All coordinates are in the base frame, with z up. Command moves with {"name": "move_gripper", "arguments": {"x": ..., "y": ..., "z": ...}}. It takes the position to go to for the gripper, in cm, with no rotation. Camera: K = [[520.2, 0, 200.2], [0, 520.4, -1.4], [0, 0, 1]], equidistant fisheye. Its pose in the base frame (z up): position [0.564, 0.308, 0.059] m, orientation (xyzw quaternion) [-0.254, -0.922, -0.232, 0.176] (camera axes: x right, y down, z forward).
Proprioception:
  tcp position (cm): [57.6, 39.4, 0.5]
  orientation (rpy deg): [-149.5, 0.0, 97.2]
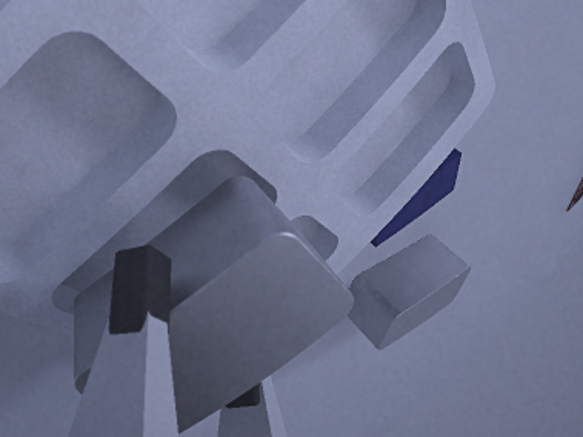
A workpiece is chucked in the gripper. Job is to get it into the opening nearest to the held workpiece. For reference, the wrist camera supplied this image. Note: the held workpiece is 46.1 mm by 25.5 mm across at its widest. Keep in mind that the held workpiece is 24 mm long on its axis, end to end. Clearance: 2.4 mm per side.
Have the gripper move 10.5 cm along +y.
{"name": "move_gripper", "arguments": {"x": 57.6, "y": 49.9, "z": 0.5}}
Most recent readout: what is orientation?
[-149.5, 0.0, 97.2]
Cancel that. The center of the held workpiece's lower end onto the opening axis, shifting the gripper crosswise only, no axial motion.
{"name": "move_gripper", "arguments": {"x": 57.7, "y": 39.3, "z": 0.5}}
